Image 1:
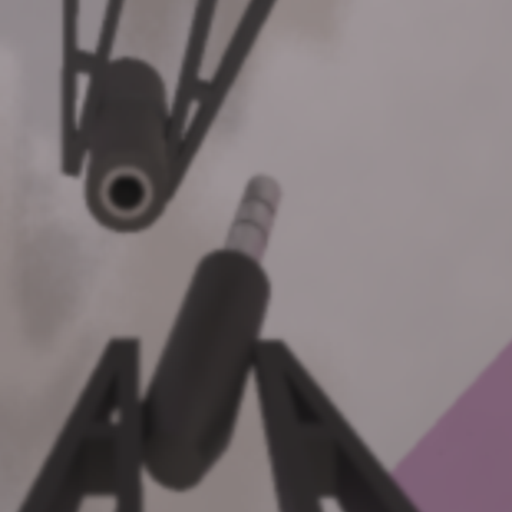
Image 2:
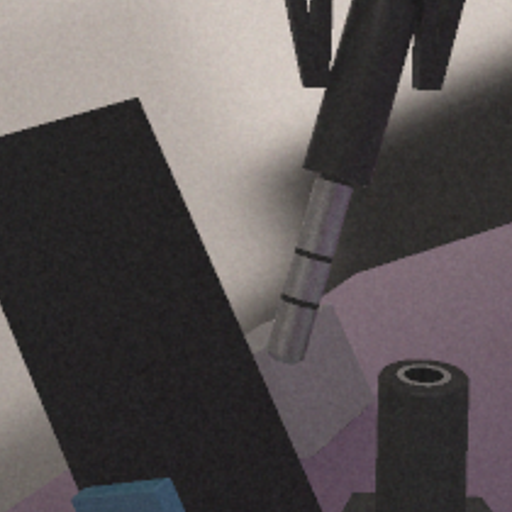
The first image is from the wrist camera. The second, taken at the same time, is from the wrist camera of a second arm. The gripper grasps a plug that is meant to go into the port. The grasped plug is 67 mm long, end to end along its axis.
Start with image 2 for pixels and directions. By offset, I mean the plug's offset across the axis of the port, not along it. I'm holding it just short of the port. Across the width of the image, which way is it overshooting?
To the left.
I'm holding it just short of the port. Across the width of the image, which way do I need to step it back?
To the right.
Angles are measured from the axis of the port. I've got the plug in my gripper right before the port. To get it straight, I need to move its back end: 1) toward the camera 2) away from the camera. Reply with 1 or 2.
1
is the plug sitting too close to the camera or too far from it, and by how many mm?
too close to the camera, 7.8 mm
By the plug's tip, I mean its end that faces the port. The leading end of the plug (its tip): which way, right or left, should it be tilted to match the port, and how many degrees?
Right, 14°
